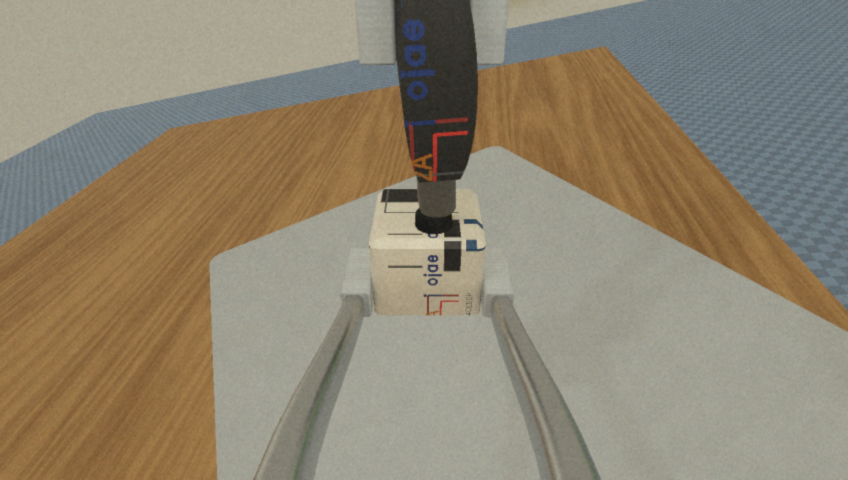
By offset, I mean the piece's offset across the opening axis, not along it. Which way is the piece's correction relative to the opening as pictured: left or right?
Left
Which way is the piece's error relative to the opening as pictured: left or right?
Right
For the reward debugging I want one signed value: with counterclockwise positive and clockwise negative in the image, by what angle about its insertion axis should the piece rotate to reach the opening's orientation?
-5°
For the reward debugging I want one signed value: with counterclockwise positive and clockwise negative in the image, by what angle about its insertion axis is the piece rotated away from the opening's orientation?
5°
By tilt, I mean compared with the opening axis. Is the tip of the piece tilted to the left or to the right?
The tip is tilted to the right.
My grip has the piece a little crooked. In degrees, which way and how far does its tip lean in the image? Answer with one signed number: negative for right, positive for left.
-2°
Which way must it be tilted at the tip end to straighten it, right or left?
left
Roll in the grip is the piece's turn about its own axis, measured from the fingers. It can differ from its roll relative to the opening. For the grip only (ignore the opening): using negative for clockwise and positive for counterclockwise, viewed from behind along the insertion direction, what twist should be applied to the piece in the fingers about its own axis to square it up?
-5°
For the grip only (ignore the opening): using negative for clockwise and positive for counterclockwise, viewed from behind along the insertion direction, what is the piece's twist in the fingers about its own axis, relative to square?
5°
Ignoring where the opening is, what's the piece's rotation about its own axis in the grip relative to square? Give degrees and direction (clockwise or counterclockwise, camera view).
5° counterclockwise
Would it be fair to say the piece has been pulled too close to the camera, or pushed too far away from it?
pushed
